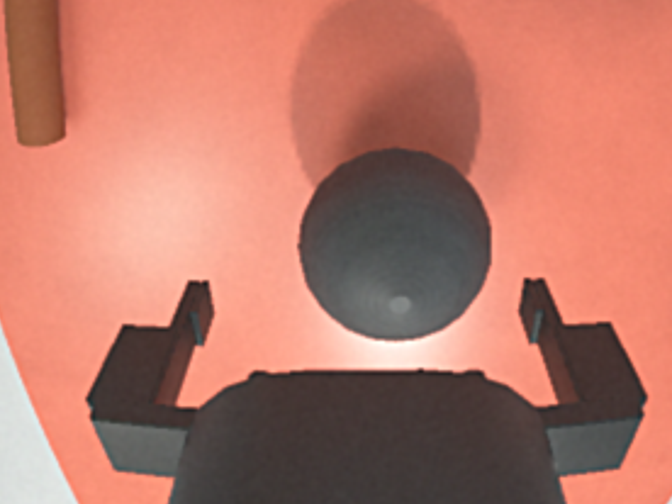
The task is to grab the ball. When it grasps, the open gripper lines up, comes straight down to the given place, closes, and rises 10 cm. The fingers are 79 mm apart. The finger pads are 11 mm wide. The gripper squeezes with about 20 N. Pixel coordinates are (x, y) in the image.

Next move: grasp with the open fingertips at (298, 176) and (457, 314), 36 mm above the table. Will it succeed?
Yes.
